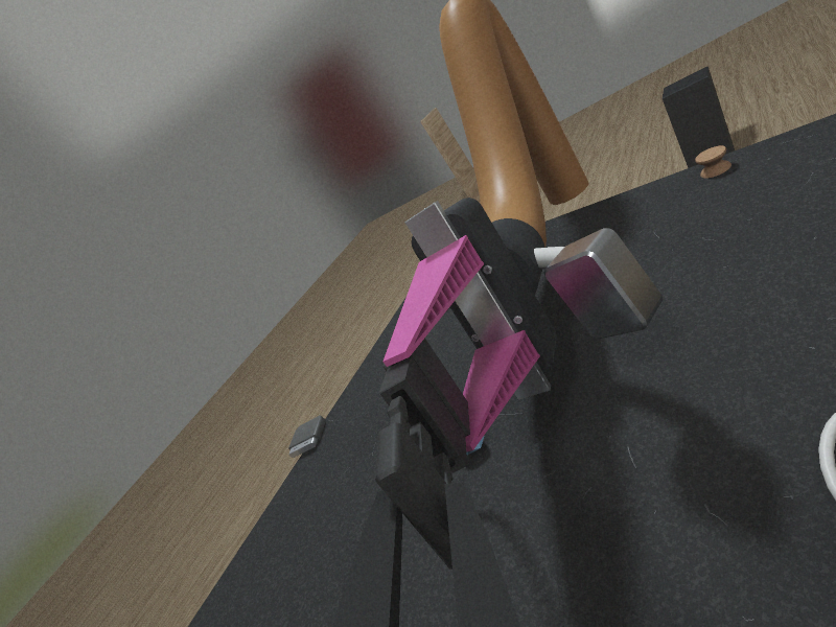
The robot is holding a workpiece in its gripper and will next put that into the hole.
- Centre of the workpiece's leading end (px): (420, 430)
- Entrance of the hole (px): (423, 430)
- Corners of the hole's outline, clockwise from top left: (389, 395), (403, 387), (456, 464), (443, 471)
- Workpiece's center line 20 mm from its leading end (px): (422, 470)
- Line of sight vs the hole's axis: 32°
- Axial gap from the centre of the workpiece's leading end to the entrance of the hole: 4.7 mm
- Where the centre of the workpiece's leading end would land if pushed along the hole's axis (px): (421, 423)
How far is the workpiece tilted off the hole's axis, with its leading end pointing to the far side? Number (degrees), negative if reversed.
-2
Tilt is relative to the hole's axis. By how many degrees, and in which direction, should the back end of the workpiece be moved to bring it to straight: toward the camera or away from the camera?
2°, toward the camera
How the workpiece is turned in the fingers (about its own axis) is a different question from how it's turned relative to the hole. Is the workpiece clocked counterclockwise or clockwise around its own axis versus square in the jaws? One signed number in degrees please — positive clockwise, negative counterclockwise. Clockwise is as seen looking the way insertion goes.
-26
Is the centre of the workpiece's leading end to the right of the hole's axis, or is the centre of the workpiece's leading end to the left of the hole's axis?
Left
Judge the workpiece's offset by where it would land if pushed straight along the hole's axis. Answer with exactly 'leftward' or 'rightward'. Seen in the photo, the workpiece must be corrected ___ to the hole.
rightward
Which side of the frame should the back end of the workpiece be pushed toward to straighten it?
Left
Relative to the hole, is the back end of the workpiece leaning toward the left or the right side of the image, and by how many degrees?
Toward the right side, 7 degrees
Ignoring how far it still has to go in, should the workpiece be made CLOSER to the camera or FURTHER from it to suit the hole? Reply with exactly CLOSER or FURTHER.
FURTHER
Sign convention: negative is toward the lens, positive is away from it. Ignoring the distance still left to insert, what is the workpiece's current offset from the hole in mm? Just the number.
-2.6
